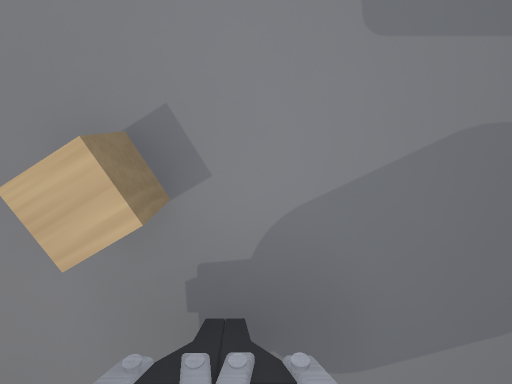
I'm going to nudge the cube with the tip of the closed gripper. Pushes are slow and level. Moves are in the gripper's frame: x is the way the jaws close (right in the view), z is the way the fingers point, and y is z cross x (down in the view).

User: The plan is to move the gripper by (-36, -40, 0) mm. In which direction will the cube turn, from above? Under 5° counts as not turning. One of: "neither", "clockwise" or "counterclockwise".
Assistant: clockwise

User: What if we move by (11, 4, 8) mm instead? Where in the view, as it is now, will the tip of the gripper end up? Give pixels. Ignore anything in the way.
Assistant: (261, 341)

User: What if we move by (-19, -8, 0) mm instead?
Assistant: (162, 328)

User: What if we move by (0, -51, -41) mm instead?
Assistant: (188, 258)
